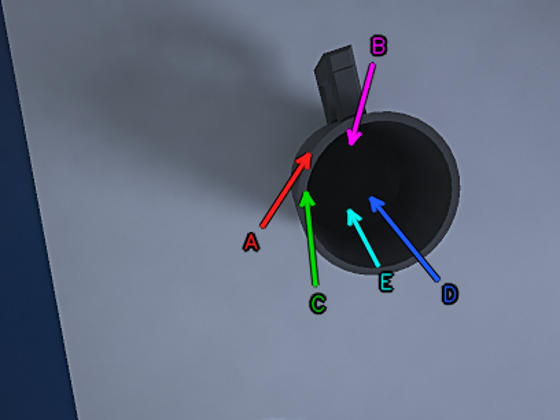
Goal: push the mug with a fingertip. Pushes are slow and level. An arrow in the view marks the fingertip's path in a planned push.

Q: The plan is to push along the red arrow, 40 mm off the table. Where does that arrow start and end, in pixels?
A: From [262, 226] to [308, 155]

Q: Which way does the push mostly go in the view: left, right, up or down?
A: up

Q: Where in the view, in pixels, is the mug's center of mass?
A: [355, 175]

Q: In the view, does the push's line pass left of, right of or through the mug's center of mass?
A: Left of it

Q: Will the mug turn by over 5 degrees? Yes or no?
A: Yes
